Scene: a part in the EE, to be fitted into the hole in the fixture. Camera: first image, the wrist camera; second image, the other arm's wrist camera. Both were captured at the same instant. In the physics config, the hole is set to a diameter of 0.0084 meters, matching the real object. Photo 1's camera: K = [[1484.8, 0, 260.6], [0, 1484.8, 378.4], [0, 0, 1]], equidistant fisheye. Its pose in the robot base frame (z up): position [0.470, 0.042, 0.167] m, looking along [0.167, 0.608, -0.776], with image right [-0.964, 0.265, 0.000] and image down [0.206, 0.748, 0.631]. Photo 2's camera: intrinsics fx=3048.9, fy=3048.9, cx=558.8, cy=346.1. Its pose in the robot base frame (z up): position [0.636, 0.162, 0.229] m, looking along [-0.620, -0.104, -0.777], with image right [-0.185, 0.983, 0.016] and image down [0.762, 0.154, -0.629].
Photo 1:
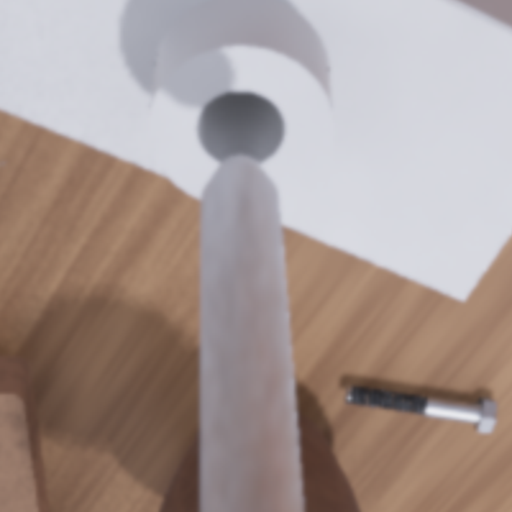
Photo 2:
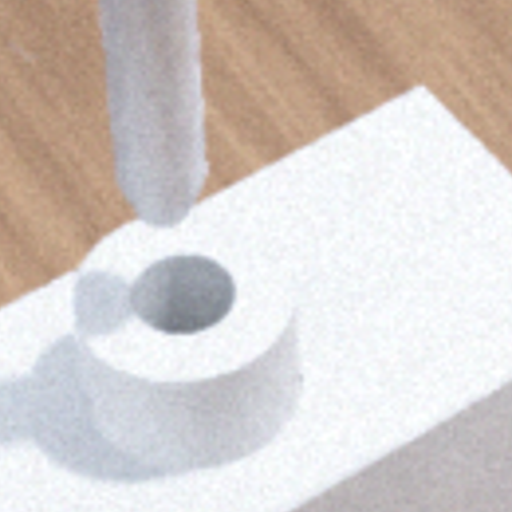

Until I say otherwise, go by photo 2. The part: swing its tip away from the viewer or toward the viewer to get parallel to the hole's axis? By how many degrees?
away, 1°
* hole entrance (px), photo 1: (240, 129)
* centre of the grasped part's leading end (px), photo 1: (239, 175)
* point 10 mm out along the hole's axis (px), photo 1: (239, 185)
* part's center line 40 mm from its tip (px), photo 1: (251, 497)
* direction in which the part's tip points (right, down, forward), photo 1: [-0.03, -0.64, 0.76]
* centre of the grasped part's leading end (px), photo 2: (163, 208)
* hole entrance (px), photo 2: (183, 293)
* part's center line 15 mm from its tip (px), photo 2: (152, 67)
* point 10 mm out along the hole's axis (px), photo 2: (173, 209)
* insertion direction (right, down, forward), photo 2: [-0.02, 0.63, 0.78]
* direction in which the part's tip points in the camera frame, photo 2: [-0.05, 0.64, 0.76]
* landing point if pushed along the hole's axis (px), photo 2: (174, 290)
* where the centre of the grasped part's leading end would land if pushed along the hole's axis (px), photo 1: (240, 121)
